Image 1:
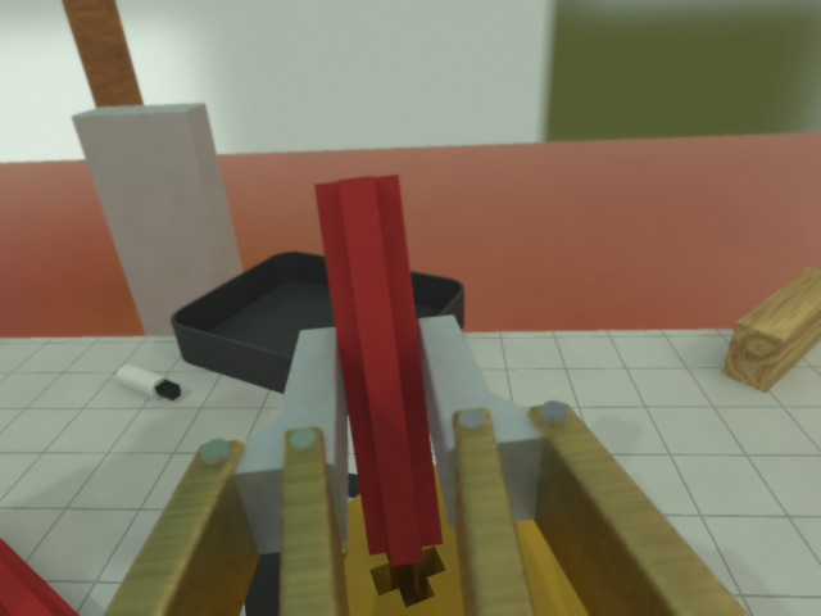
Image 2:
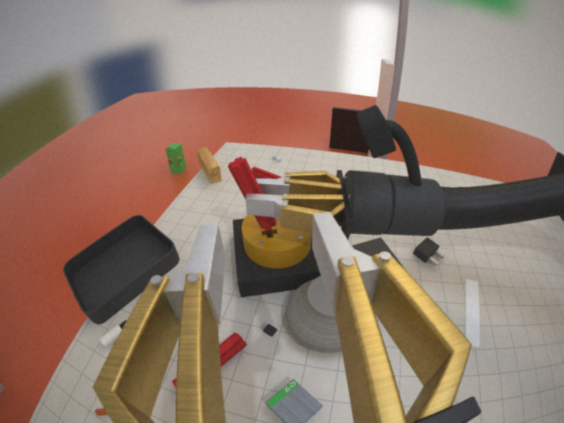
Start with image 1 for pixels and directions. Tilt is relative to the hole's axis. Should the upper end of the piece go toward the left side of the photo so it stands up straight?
No
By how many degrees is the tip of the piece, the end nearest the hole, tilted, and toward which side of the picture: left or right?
3° to the right
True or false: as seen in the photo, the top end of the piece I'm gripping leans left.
True
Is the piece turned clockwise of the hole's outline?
Yes.
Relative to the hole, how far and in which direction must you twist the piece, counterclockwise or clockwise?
Twist it 15° counterclockwise.
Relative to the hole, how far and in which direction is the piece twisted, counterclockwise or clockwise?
It's twisted 15° clockwise.
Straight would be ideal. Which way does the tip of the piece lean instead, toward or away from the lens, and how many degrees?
Toward the lens, 19°
